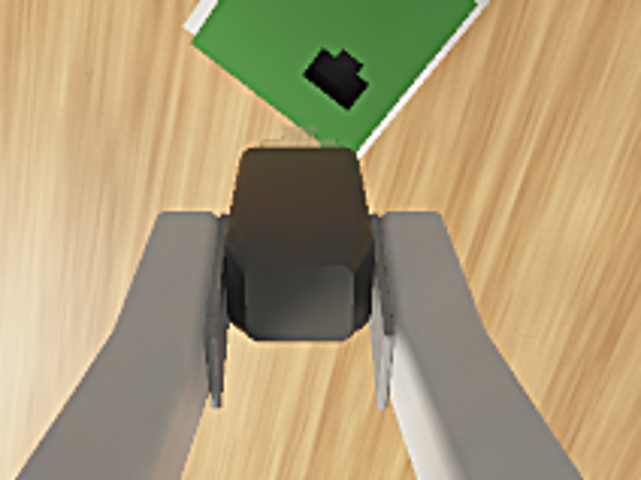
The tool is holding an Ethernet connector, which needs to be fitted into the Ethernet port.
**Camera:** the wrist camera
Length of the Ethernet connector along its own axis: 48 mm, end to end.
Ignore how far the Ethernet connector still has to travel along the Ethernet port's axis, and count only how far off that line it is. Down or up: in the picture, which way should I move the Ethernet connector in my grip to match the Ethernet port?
up
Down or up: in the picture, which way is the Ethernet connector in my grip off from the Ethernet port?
down
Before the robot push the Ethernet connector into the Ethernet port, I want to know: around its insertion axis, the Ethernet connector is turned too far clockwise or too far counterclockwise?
Too far counterclockwise
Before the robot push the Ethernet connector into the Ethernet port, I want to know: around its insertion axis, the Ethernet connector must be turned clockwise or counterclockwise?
Clockwise
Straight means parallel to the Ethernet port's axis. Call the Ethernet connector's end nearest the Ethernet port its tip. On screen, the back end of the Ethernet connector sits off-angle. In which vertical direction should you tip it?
Up
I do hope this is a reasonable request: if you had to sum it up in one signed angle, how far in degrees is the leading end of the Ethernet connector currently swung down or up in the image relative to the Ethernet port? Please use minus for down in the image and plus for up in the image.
+4°
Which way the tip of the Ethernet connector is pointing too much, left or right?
It points too much to the left.
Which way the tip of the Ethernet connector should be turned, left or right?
It should be turned to the right.
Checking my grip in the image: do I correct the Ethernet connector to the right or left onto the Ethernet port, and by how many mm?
Right, 3 mm
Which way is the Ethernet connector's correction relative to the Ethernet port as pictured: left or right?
Right
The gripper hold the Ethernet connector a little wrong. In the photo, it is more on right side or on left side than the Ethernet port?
Left side
